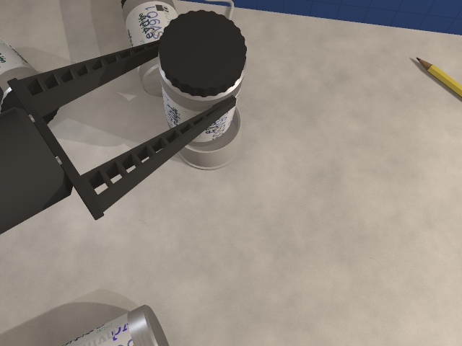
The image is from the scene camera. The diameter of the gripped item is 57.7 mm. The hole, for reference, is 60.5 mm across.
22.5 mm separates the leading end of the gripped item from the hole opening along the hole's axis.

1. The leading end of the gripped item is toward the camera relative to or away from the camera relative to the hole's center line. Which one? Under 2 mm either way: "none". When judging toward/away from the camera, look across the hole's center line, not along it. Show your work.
Lower end at (199, 116), hole at (206, 120)
Gap along the axis ≈ 22.5 mm
Pushed straight in, it lands at (201, 129)
Its miss has a component of 7.3 px toward the camera
Scale that way ≈ 0.92 px/mm
Offset = 7.3 / 0.92 = 7.9 mm
Final answer: toward

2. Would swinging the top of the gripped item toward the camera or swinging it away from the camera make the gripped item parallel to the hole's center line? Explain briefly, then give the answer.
If it were straight, the gripped item would be seen about 31° from end-on
It's seen about 22° from end-on
Its top leans 31 - 22 = 9° toward the camera, so its lower end points away from the camera
Final answer: away

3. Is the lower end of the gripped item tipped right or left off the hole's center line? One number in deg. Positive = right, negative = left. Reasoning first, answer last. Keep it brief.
Lower end at (199, 116)
50 mm back along its center line: (200, 92)
If it were straight, that would be at (194, 83)
The difference has a component of 5.1 px right
At about 1.3 px/mm, that's 5.1 / 1.3 = 3.9 mm
Its top leans asin(3.9 / 50) = 4° that way, so its lower end points left
Final answer: -4

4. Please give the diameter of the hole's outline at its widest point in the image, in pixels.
64 px

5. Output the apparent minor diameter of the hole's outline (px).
55 px

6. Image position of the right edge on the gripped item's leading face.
(229, 113)

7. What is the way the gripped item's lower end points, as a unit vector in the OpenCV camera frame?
[-0.10, 0.24, 0.97]
